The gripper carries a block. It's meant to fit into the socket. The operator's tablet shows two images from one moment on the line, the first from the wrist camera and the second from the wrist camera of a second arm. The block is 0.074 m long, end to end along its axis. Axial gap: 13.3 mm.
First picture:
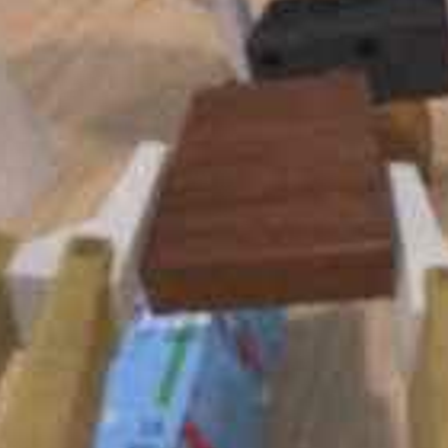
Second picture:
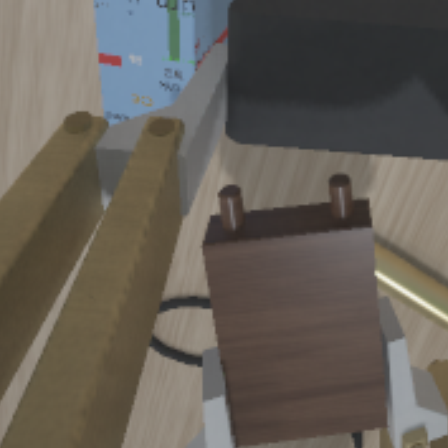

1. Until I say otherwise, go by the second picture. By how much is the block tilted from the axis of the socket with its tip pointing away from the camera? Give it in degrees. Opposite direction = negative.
1
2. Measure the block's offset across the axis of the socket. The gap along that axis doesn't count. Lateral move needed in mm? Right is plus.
7 mm
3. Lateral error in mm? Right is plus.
-7 mm
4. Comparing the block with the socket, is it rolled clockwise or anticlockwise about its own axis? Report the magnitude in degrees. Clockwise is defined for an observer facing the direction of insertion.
5 degrees clockwise
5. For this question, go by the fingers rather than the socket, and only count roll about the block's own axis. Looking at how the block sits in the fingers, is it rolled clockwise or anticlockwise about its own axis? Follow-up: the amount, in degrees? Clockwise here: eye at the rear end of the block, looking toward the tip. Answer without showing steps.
12 degrees anticlockwise
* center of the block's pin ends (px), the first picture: (284, 82)
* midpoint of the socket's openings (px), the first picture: (317, 55)
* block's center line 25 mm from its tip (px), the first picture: (280, 131)
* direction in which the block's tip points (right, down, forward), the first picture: [0.03, -0.41, 0.91]
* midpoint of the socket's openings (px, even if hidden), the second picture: (315, 138)
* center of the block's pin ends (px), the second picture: (284, 184)
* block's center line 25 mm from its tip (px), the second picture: (294, 269)
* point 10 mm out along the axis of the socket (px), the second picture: (312, 174)
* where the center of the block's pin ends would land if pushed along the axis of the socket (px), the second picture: (287, 135)
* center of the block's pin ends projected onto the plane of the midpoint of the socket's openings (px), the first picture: (293, 59)
